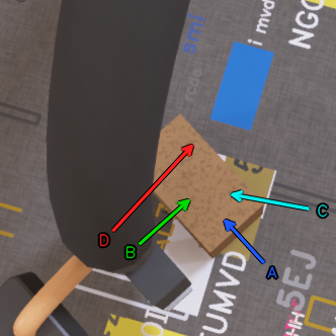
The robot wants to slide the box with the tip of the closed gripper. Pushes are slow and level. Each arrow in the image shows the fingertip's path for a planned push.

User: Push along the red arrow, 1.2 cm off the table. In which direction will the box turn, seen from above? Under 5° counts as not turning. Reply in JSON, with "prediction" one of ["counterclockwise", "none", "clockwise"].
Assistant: {"prediction": "clockwise"}
